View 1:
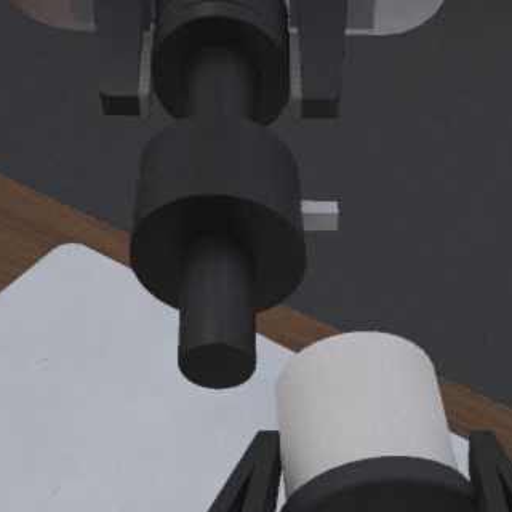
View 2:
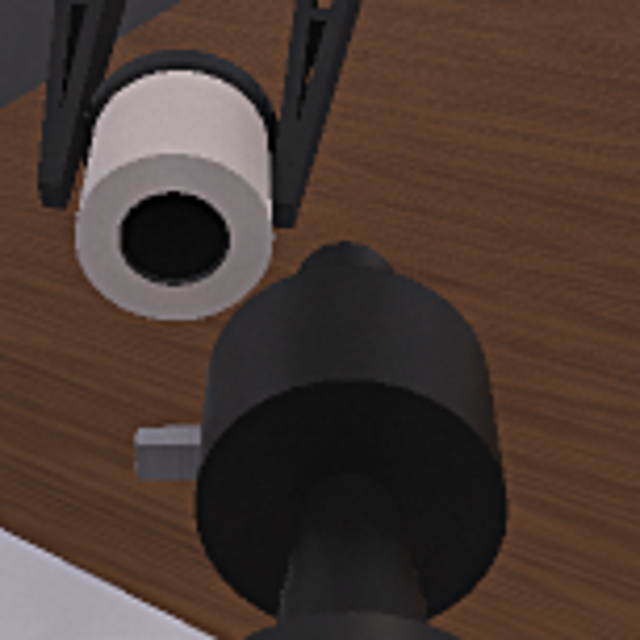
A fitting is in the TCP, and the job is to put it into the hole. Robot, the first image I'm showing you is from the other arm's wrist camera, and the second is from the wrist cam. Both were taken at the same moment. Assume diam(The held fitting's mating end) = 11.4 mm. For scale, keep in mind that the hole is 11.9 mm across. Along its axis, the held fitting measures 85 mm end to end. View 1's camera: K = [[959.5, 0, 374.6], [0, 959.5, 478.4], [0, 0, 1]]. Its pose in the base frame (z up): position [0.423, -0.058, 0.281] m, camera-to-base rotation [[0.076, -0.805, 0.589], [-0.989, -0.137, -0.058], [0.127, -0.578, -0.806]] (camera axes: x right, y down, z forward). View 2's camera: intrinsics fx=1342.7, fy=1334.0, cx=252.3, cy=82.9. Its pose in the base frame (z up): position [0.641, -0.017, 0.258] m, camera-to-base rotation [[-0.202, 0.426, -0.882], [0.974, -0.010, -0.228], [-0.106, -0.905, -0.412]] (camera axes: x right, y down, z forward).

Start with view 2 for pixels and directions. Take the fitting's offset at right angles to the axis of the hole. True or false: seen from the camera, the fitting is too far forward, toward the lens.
False

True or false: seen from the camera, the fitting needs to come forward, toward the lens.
True

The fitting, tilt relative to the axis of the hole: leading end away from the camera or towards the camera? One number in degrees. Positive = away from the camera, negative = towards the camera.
5.4

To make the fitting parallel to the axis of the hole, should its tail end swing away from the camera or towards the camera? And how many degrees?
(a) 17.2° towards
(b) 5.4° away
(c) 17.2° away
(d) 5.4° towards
b

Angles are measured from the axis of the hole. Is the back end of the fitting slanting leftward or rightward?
It slants leftward.
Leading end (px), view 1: x=217, y=367
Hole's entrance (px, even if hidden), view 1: x=355, y=389
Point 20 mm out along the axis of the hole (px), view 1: x=338, y=293
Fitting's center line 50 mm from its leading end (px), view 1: x=221, y=136
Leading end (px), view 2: x=345, y=284
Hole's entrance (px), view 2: x=174, y=239
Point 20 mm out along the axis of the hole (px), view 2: x=166, y=344
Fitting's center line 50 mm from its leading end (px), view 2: x=352, y=604
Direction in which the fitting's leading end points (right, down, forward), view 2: [0.05, -0.35, 0.93]
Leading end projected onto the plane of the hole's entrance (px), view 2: x=340, y=246
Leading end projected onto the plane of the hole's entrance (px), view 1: x=219, y=408

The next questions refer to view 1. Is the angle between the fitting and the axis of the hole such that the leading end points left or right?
Left
